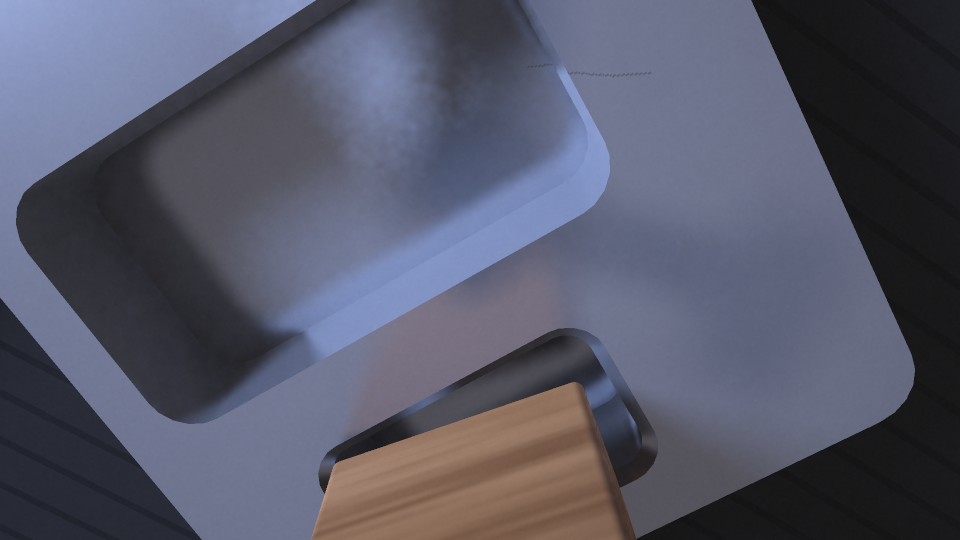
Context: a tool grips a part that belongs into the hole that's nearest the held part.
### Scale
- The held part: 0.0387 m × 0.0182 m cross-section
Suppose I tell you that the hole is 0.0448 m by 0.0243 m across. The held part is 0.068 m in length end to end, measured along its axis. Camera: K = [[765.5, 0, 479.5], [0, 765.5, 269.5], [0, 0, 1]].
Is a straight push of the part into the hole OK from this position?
Not yet. Turn the part 10° counterclockwise, as seen from its rear end. Then push it straight in.
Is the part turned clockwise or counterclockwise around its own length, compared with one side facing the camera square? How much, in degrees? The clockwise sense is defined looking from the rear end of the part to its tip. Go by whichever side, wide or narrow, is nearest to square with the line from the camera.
Counterclockwise, 20°
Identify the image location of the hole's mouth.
[487, 463]
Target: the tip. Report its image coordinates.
[475, 474]
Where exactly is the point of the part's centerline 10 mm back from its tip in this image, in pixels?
[475, 515]
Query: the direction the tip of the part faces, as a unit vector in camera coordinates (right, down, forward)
[-0.01, -0.30, 0.95]
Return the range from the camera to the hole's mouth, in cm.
12.0 cm
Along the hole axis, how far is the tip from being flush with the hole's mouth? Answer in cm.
0.34 cm
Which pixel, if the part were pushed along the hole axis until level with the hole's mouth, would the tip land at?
[475, 461]
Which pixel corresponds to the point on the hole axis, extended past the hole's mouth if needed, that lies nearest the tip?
[487, 475]
